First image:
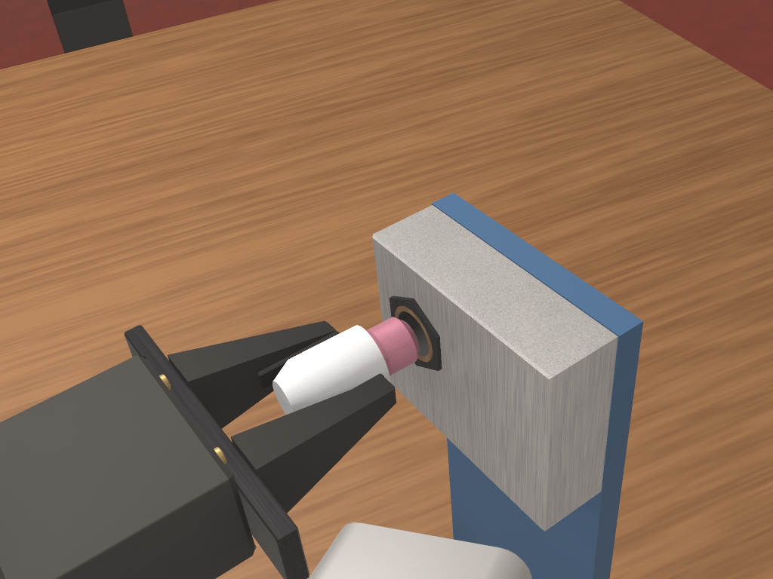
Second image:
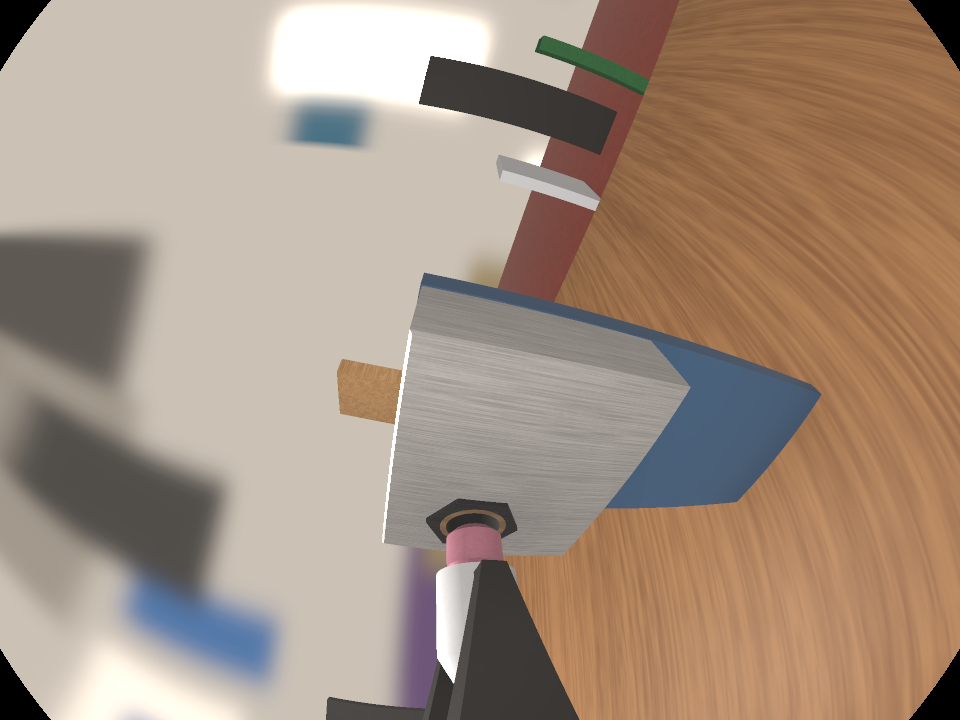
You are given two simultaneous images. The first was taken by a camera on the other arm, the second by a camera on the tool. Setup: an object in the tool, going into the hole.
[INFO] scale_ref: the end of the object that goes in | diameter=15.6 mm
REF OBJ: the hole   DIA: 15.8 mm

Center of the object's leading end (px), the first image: (409, 336)
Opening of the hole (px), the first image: (413, 334)
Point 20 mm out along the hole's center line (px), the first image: (360, 363)
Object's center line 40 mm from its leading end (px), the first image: (296, 395)
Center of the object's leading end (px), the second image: (473, 531)
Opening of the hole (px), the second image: (472, 527)
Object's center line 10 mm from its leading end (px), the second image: (475, 562)
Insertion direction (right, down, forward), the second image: [-0.05, -0.53, 0.85]
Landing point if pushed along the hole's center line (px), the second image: (473, 527)
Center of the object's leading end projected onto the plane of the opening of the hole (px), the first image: (413, 334)
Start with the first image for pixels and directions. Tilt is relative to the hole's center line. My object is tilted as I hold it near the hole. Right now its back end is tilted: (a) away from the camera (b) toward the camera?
a
